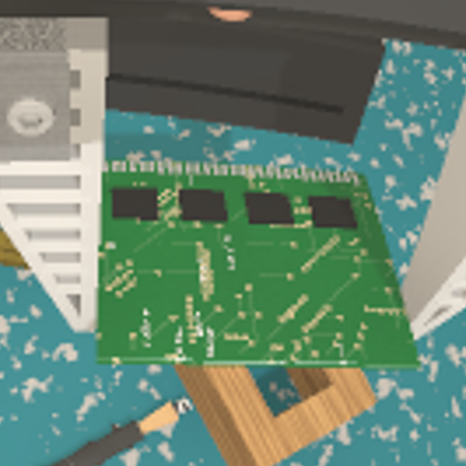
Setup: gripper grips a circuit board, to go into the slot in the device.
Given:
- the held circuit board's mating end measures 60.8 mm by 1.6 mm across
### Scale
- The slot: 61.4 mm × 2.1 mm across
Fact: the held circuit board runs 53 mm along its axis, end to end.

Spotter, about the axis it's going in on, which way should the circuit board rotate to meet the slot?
Clockwise
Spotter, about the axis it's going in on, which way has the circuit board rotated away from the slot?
Counterclockwise
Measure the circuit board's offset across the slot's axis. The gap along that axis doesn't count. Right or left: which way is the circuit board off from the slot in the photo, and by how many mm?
Right, 3.0 mm
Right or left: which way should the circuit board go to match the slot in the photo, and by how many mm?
Left, 3.0 mm
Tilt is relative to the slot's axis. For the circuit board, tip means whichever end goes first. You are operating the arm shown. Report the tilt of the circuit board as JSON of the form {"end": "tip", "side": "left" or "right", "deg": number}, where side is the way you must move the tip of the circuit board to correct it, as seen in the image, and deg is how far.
{"end": "tip", "side": "right", "deg": 5}
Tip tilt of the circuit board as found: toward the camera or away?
As found, the tip is tilted 4° toward the camera.
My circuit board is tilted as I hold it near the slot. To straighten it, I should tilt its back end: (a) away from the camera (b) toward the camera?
b
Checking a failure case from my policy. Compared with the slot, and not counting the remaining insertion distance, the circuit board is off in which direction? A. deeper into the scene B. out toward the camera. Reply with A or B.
A
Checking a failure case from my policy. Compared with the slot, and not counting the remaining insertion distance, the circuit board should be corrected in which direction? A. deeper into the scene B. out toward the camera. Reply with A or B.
B
